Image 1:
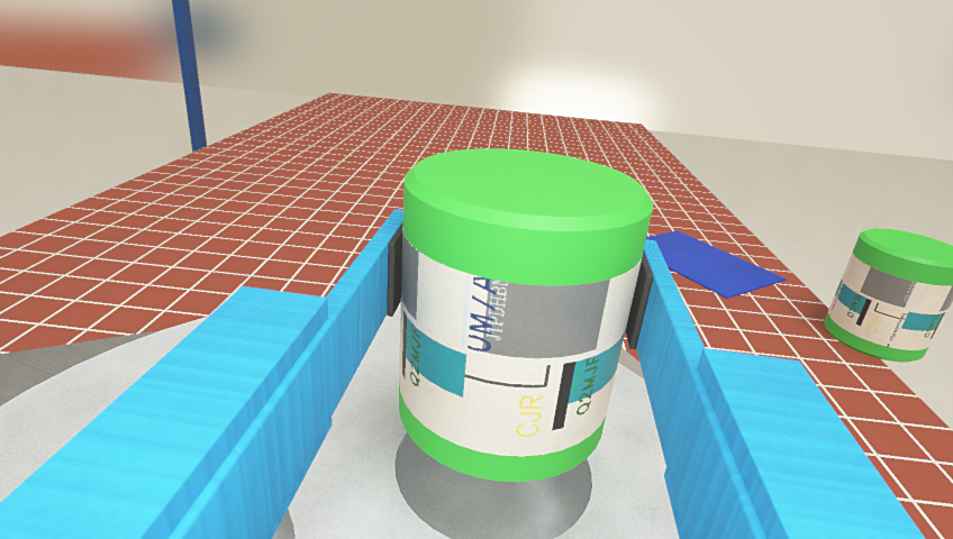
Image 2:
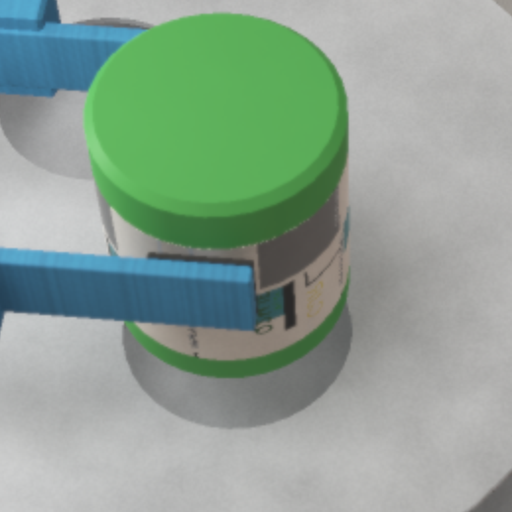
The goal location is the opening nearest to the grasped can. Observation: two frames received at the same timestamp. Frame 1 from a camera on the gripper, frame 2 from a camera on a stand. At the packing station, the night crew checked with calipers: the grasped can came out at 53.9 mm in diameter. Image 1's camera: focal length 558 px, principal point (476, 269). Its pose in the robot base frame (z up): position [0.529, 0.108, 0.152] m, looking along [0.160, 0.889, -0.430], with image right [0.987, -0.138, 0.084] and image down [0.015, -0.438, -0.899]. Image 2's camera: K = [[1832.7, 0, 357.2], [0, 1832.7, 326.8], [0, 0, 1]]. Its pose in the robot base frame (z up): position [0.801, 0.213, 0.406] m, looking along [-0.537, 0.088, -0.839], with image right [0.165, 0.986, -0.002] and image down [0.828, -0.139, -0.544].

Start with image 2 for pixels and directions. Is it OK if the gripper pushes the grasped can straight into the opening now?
Yes. It's lined up and straight, so slide it straight in.
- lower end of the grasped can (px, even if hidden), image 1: (500, 409)
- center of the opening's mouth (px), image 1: (493, 463)
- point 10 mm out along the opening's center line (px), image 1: (497, 435)
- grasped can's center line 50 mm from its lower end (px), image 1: (521, 236)
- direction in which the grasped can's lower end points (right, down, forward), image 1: [-0.08, 0.90, 0.43]
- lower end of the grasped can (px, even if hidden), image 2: (233, 284)
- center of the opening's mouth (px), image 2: (237, 329)
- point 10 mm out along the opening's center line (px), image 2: (235, 306)
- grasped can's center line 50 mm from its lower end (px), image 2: (219, 148)
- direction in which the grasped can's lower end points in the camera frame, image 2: [0.00, 0.55, 0.84]
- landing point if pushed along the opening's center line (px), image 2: (237, 328)
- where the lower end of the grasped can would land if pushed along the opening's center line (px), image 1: (493, 463)
